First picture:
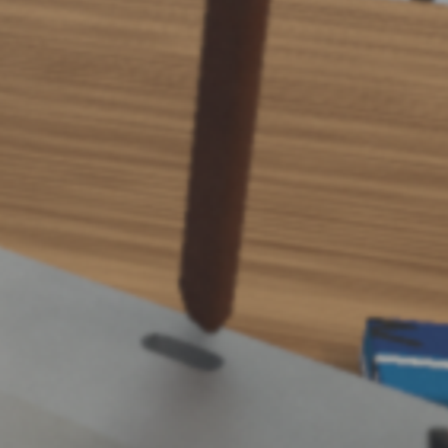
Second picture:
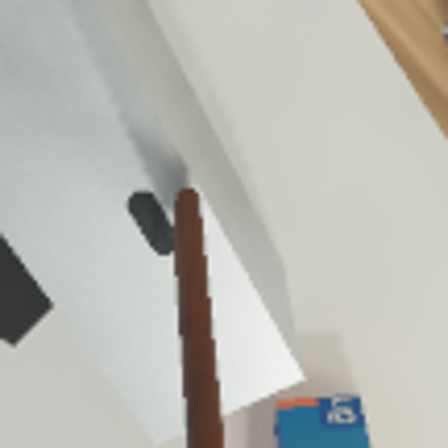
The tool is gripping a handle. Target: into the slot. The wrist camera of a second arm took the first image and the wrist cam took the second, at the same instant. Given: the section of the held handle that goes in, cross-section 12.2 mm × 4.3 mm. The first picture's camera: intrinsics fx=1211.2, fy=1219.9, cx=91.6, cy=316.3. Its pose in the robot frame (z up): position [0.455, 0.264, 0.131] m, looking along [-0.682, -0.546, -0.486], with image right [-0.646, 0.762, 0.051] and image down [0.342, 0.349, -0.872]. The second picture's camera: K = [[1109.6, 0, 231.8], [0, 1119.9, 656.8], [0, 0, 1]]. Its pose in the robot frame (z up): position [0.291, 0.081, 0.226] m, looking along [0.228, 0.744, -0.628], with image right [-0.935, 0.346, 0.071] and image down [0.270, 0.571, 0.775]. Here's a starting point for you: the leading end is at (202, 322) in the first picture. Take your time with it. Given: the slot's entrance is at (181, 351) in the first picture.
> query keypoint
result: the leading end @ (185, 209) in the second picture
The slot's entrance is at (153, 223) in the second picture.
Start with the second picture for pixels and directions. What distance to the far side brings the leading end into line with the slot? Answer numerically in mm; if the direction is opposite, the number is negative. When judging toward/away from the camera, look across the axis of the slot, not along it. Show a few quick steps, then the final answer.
The second picture: leading end at (185, 209), slot at (153, 223)
The first picture: leading end at (202, 322), slot at (181, 351)
Let g be the gap along the axis, d the offset away from the second picture's camera, and s the offset to the right in the second picture
s ≈ 5.8 mm
In the second picture it looks -2.1 mm out along the axis: 0.5 g + 0.87 d - 0.02 s = -2.1
In the first picture it looks 4.6 mm out along the axis: 0.86 g - 0.4 d + 0.3 s = 4.6
Solving: g = 1.8 mm, d = -3.3 mm
Answer: 3.3
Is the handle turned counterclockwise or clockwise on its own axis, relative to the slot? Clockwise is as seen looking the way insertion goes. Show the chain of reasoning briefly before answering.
Across its leading end, its midline runs from (178, 209) to (193, 209)
Matched to the slot, that would run from (179, 212) to (192, 206)
So it's rolled about 32° clockwise
Answer: clockwise
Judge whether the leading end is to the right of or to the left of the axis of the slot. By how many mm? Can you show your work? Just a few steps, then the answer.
Leading end at (185, 209), slot at (153, 223)
Gap along the axis ≈ 1.7 mm
Pushed straight in, it lands at (185, 204)
Its miss has a component of 32.7 px right
Scale that way ≈ 5.67 px/mm
Offset = 32.7 / 5.67 = 5.8 mm
Answer: 5.8 mm right
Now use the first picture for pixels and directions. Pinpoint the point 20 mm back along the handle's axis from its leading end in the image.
(215, 198)
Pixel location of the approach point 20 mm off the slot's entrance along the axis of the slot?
(194, 225)
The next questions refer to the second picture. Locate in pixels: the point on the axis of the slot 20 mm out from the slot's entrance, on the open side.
(156, 288)
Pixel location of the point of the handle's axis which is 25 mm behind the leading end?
(192, 291)
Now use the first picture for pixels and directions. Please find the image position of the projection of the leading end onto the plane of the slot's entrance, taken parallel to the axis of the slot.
(201, 332)
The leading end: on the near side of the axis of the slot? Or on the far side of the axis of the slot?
far side
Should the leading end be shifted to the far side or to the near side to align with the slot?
near side
